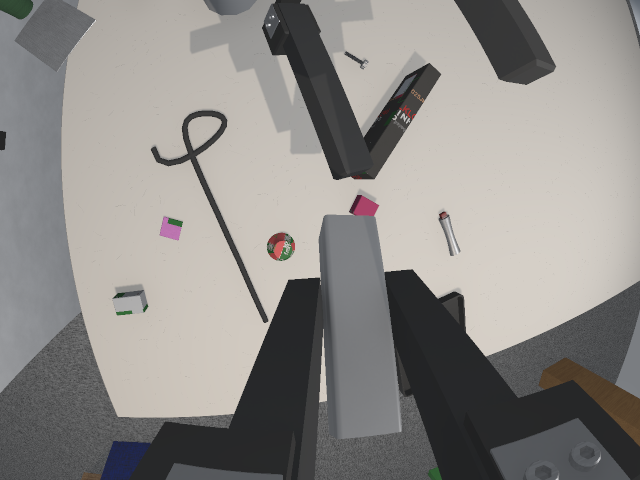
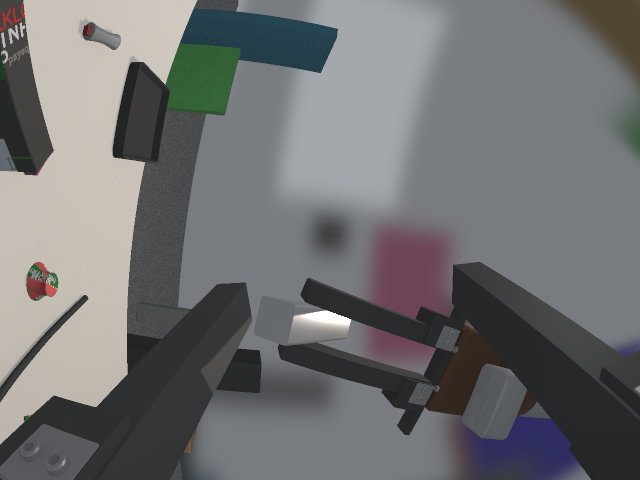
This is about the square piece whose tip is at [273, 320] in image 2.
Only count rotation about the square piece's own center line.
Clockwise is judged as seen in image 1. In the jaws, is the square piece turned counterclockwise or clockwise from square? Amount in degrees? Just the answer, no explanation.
clockwise, 11 degrees

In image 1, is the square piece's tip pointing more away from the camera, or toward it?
away
